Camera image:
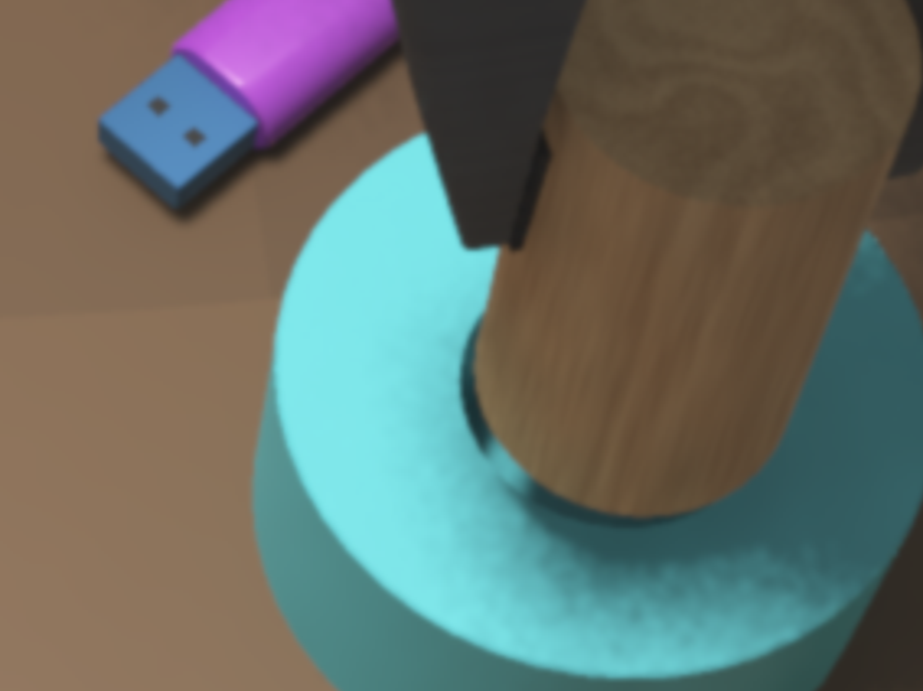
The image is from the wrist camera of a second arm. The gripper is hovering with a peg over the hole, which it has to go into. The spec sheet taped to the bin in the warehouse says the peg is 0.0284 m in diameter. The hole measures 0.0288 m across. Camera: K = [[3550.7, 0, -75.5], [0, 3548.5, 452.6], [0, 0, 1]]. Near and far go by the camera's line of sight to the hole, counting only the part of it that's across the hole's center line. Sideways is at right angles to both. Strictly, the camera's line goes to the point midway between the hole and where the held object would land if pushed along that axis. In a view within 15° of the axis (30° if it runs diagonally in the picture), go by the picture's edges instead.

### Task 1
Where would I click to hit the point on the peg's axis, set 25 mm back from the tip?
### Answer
[676, 233]

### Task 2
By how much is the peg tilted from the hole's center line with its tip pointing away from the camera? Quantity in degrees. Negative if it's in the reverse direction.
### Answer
1

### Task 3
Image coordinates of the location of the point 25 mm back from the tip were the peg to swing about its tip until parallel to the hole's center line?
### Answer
[684, 232]

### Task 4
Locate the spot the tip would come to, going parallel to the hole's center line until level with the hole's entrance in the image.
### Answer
[611, 435]

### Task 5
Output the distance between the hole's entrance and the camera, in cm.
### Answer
33.8 cm

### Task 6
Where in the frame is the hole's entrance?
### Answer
[613, 390]

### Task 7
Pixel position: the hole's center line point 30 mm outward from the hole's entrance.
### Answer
[671, 224]

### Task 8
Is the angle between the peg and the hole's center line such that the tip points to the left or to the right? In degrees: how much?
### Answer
1° right

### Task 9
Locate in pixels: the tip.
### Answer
[633, 374]

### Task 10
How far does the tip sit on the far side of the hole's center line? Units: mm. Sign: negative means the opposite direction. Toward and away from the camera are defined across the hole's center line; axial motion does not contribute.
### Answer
-4.6

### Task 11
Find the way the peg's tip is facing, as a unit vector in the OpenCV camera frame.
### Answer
[0.03, 0.45, 0.89]

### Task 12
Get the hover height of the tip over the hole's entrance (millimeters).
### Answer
11.8
